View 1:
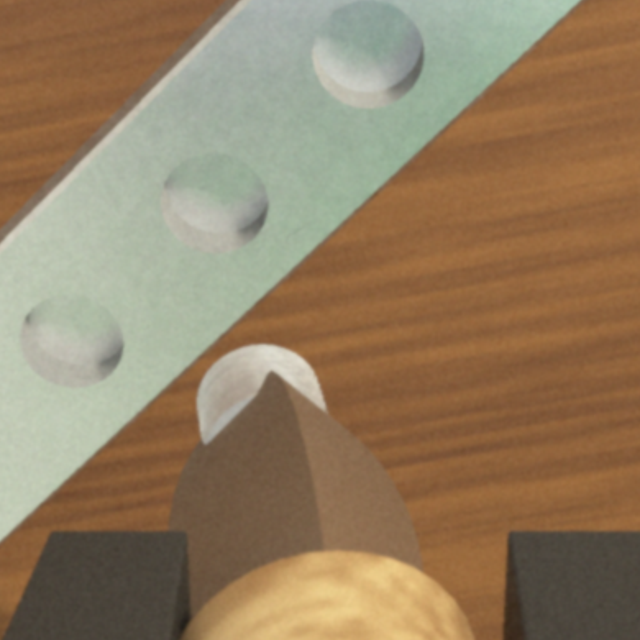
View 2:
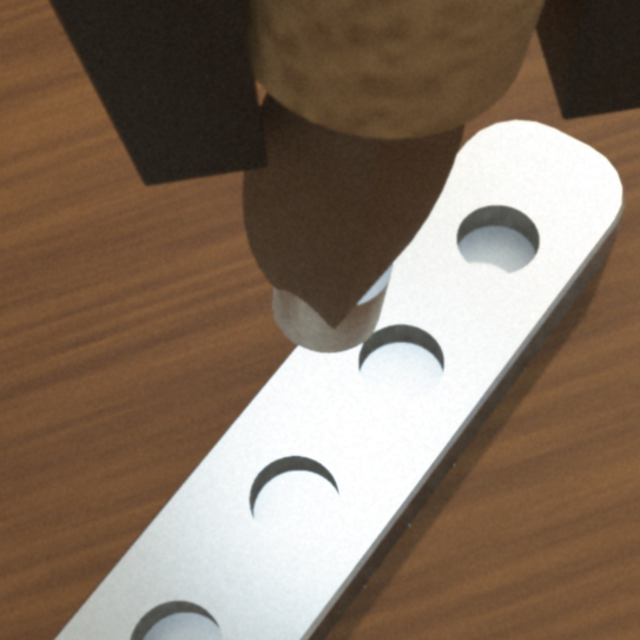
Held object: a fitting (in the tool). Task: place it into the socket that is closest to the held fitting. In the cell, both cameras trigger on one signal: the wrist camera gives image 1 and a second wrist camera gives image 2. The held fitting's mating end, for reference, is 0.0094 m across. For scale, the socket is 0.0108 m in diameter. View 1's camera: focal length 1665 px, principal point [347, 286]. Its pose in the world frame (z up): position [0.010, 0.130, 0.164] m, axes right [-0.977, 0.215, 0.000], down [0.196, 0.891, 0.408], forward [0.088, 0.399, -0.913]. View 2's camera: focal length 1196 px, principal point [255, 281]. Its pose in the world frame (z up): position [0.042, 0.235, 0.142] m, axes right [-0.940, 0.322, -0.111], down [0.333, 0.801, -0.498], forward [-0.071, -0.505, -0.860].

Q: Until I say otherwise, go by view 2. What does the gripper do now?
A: Tilt the fitting's back end 9° to the left, pivoting on its tip. Shift the fitting 0.7 cm to the left and 0.1 cm toward the viewer. Then push it straight in.

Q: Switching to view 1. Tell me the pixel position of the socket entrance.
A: [214, 203]

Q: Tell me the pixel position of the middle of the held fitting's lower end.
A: [258, 397]

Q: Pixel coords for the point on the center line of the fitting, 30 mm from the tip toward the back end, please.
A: [311, 630]

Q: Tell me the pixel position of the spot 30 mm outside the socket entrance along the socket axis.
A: [188, 334]

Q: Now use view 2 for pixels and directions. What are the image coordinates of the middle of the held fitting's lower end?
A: [325, 307]

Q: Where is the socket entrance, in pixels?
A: [294, 498]

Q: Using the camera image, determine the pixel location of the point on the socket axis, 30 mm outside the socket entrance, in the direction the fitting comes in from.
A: [268, 390]

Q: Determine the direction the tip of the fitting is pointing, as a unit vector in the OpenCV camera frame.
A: [-0.04, 0.51, 0.86]

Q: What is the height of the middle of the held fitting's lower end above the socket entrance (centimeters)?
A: 4.3 cm

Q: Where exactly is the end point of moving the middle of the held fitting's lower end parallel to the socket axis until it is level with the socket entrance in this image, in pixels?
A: [347, 483]

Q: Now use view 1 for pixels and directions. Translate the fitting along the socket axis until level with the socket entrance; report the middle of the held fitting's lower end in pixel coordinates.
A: [279, 195]
